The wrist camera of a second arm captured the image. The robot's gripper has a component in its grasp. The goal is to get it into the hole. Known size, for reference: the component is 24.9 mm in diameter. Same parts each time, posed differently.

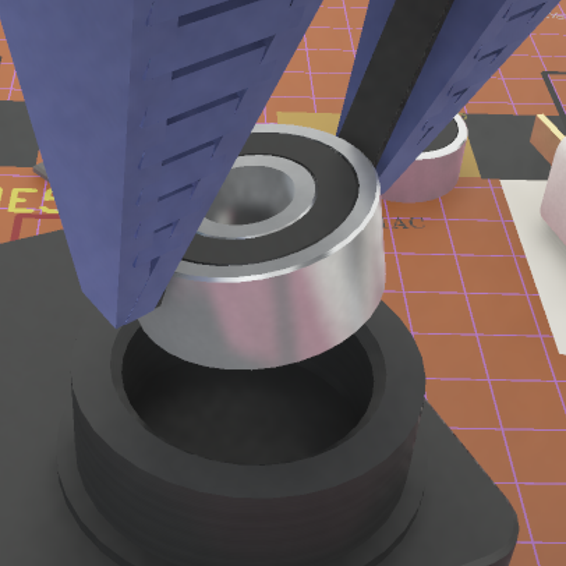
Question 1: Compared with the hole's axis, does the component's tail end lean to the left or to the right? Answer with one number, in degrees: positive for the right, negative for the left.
-10
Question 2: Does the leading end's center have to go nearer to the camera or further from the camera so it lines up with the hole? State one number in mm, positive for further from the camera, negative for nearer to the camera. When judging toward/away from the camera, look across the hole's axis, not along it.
-4.0
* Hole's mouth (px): (248, 361)
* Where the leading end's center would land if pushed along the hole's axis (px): (254, 335)
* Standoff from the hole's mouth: 7.1 mm

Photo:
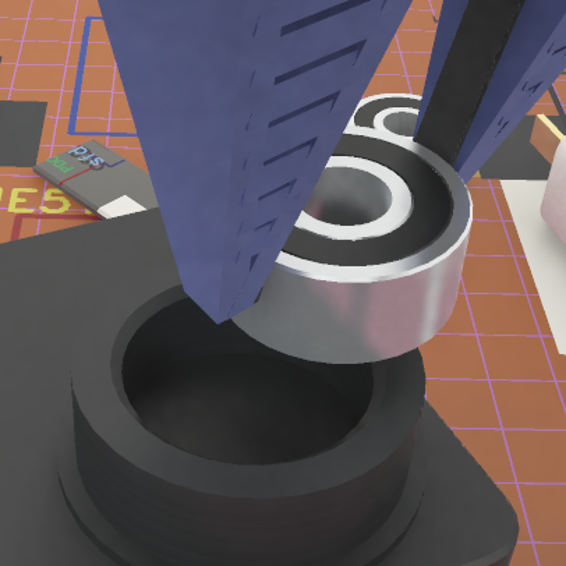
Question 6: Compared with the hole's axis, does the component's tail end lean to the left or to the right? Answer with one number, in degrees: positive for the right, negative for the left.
-2
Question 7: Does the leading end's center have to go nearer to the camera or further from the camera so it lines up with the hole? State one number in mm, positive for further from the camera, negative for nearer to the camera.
-9.1
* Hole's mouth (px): (248, 361)
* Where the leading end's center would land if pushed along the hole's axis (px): (330, 311)
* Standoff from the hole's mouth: 4.6 mm

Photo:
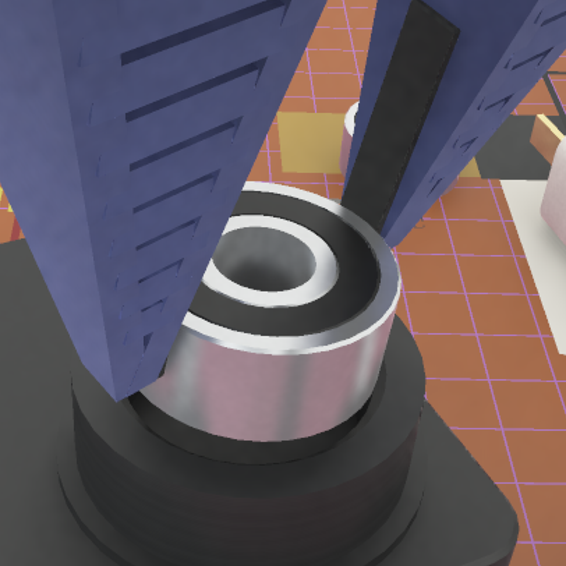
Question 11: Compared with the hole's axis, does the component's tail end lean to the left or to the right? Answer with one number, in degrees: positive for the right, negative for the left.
4
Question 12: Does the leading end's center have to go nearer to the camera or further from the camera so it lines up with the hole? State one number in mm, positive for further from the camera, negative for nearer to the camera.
3.0
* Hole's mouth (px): (248, 361)
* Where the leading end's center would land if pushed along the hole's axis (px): (246, 382)
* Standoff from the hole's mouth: 4.9 mm

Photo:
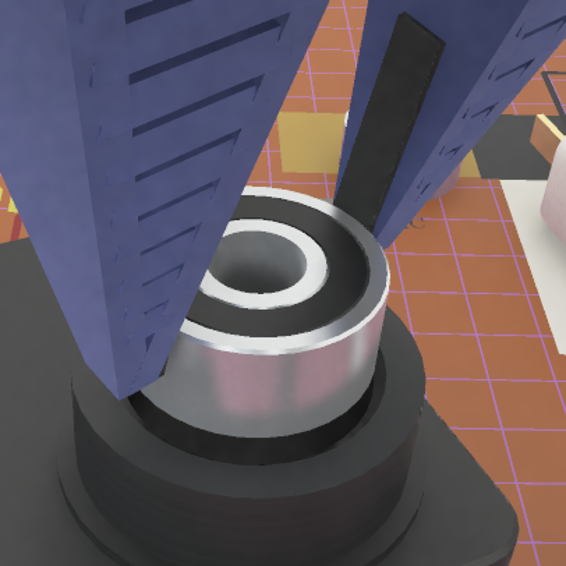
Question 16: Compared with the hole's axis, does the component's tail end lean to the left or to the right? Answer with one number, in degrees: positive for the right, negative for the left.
0
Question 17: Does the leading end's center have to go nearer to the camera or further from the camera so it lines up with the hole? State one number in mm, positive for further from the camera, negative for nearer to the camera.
0.0
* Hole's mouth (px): (248, 361)
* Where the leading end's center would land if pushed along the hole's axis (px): (248, 361)
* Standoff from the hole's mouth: 2.2 mm

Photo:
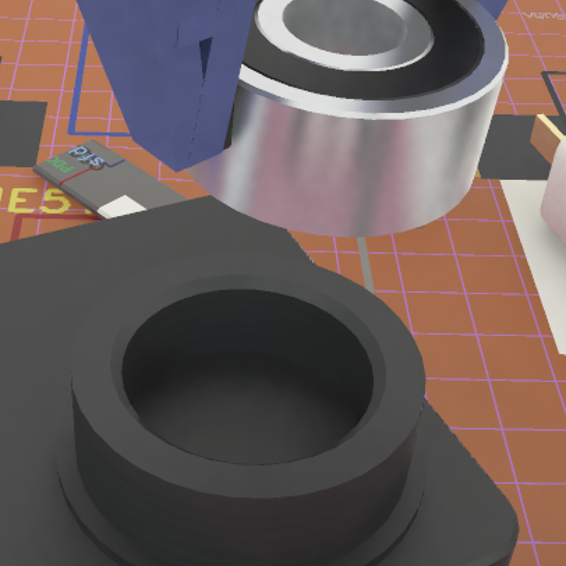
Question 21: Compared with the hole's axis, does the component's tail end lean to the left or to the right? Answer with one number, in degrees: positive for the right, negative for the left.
3
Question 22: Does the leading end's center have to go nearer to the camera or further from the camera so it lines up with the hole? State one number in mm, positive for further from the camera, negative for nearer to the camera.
3.4
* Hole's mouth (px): (248, 361)
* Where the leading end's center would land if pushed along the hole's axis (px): (293, 390)
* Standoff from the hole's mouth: 28.7 mm

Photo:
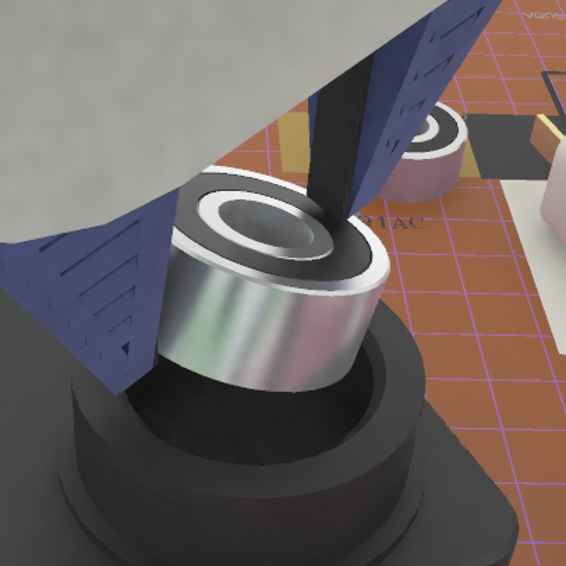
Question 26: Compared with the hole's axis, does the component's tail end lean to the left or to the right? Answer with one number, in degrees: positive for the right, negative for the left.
13
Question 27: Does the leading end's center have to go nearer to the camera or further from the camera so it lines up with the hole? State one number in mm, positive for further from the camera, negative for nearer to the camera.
-1.4
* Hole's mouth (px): (248, 361)
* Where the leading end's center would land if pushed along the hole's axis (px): (232, 350)
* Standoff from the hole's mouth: 4.4 mm

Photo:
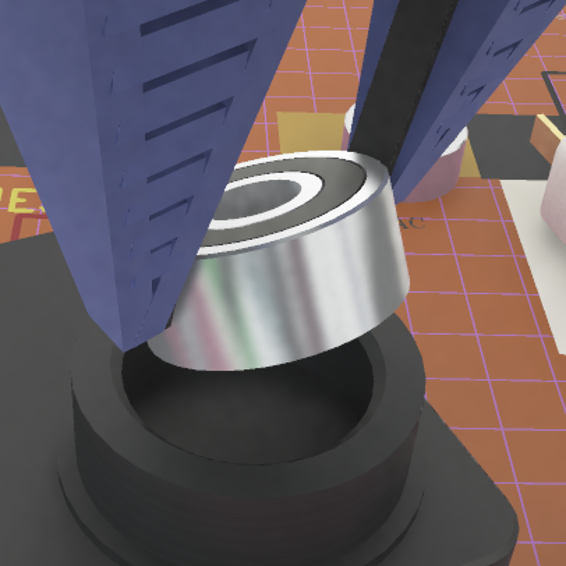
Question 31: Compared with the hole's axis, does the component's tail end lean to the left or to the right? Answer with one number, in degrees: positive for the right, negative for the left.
-18
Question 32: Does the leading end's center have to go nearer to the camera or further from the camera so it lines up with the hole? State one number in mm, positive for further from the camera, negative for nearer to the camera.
2.4
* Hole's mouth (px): (248, 361)
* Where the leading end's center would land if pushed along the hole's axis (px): (269, 380)
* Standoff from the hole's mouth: 9.7 mm

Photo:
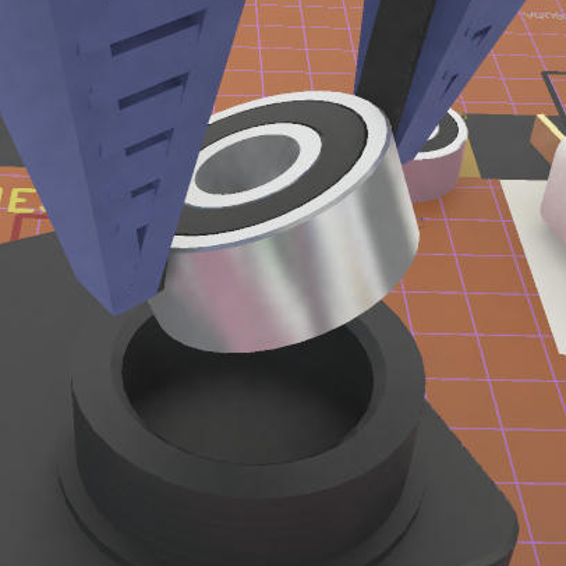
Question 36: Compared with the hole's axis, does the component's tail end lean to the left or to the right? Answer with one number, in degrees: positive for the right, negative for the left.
-21
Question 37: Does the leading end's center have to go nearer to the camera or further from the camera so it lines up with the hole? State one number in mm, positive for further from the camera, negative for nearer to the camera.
2.3
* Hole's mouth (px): (248, 361)
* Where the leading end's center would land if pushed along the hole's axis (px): (271, 379)
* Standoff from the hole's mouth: 14.6 mm
